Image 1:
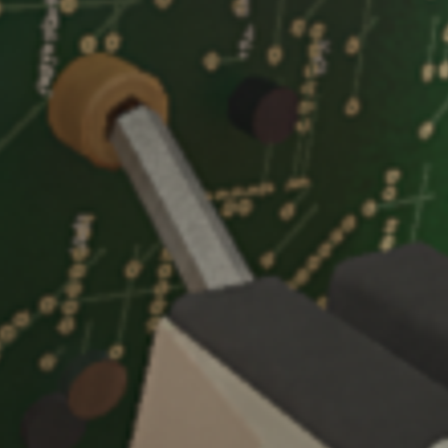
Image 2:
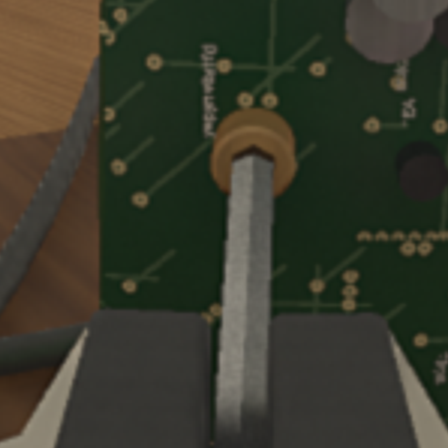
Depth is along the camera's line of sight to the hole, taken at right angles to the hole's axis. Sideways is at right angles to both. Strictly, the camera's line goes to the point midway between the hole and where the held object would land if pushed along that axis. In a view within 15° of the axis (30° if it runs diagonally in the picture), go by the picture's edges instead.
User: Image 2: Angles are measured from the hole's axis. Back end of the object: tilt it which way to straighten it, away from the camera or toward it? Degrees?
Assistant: Toward the camera, 24.3°

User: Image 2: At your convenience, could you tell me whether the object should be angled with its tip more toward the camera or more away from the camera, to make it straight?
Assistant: Away

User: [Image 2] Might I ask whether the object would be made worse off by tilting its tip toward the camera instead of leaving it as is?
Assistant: Yes
